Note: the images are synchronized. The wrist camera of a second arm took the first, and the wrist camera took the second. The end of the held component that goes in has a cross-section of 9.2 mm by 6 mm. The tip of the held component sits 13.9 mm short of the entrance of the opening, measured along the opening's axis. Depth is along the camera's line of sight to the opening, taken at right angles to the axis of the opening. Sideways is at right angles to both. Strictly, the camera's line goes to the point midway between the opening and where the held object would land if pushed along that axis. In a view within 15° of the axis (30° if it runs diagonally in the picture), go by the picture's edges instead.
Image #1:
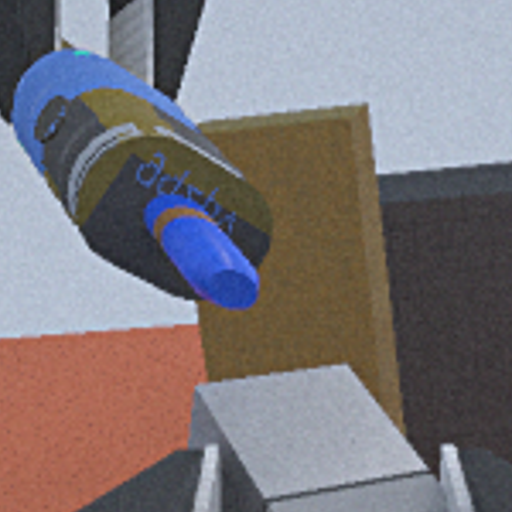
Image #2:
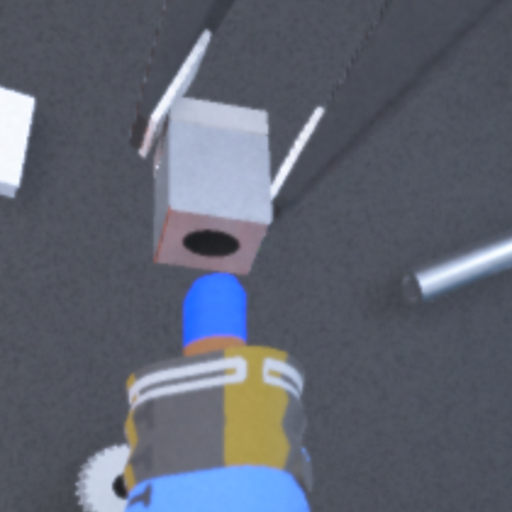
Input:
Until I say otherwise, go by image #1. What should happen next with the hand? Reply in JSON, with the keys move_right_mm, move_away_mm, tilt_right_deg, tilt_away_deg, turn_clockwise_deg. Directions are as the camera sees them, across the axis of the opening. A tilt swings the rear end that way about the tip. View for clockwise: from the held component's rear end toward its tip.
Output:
{"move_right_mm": -5.4, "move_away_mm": 5.3, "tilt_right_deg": 2, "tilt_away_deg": -3, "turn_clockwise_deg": 33}
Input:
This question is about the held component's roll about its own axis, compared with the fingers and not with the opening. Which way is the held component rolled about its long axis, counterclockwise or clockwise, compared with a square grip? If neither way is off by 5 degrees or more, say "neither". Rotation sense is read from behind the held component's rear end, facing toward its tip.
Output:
Counterclockwise
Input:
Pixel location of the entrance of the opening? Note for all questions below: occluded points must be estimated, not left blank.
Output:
(262, 425)
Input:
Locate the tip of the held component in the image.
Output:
(232, 289)
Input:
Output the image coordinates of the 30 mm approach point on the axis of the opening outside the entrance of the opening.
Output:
(163, 275)
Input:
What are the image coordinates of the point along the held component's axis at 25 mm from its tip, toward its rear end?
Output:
(154, 192)
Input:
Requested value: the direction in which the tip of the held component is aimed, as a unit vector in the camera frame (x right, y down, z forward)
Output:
[0.42, 0.53, -0.74]
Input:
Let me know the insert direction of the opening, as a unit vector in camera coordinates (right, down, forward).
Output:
[0.41, 0.58, -0.71]
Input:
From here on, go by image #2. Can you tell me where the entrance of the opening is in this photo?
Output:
(211, 243)
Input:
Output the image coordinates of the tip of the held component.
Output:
(214, 283)
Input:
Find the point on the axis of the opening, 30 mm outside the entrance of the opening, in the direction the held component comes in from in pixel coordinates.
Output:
(213, 404)
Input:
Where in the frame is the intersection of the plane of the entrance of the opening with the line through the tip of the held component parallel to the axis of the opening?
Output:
(213, 209)
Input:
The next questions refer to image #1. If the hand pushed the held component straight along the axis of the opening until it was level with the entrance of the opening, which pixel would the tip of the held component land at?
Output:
(285, 362)
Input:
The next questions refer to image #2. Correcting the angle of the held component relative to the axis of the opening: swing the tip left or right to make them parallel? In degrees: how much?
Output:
1 degree left
